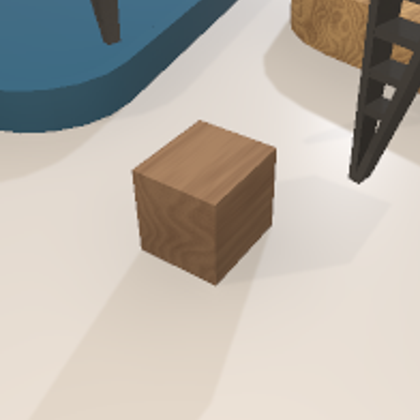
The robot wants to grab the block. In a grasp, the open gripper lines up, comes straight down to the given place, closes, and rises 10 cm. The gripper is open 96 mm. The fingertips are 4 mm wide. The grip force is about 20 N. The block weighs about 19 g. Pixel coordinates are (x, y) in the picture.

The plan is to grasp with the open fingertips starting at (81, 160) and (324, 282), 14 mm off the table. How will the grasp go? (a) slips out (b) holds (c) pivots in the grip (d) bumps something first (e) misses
b
